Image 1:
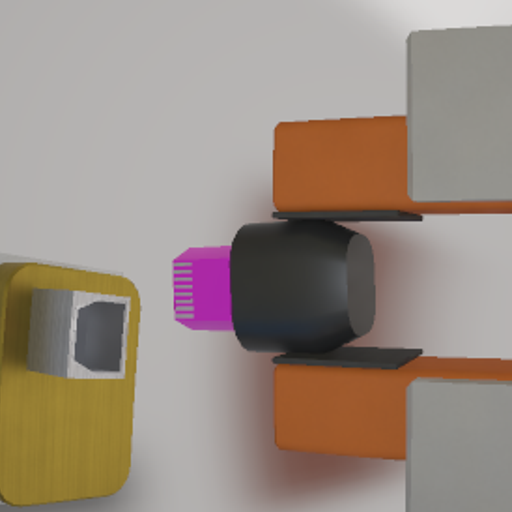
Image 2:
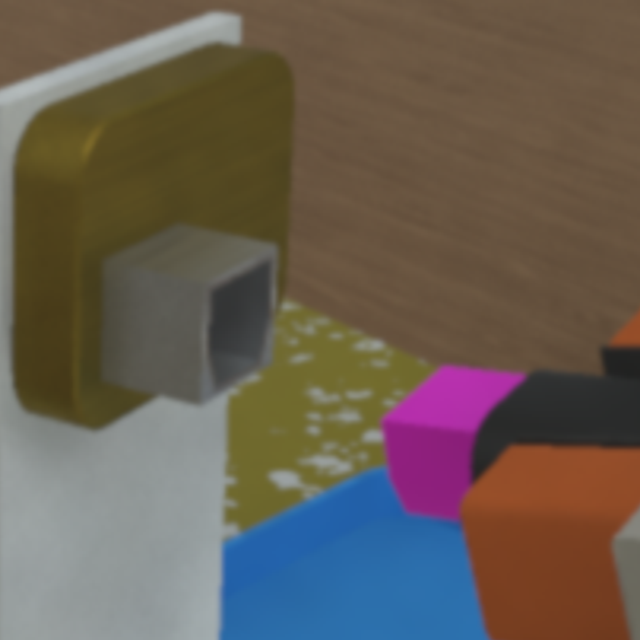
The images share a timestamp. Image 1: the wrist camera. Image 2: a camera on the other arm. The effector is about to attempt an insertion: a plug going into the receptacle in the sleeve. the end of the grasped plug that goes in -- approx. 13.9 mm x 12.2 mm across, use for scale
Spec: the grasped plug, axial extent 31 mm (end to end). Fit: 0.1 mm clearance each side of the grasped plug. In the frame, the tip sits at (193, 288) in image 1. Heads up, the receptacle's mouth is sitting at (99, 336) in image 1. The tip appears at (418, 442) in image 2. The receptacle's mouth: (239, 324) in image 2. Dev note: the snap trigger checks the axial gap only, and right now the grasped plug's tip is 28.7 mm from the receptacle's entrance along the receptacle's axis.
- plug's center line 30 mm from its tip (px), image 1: (357, 284)
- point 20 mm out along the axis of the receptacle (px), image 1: (170, 344)
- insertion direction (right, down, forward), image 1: [-0.86, 0.00, 0.51]
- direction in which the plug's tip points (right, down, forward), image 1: [-0.92, 0.04, 0.38]
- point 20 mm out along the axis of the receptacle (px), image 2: (391, 360)
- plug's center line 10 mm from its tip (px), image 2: (499, 453)
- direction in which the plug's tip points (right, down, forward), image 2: [-0.80, -0.08, 0.60]
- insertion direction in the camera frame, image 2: [-0.84, -0.20, 0.51]
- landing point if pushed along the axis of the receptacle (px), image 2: (194, 385)
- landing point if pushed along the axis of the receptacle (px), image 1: (87, 284)
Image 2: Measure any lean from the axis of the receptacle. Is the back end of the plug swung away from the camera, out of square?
No
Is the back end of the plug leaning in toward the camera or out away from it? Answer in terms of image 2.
toward
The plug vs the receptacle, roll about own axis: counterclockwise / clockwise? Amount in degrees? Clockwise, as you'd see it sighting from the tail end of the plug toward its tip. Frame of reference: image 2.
counterclockwise, 8°
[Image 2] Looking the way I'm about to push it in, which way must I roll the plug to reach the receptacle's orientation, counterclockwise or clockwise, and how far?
Clockwise, 8°.
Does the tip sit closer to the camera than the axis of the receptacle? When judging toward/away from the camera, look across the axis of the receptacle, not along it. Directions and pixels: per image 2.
yes
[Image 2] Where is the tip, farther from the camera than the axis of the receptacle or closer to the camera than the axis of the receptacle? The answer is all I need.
closer
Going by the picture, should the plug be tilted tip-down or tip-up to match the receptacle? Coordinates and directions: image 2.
tip-up
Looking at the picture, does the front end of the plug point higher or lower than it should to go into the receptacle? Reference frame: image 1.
lower
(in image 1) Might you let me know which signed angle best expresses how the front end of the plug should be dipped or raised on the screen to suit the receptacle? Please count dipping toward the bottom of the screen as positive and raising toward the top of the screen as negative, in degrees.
-3°
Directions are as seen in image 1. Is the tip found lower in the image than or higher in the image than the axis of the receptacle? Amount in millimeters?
higher, 10.0 mm
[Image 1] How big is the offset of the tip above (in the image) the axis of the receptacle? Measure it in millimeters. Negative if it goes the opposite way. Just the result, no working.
10.0
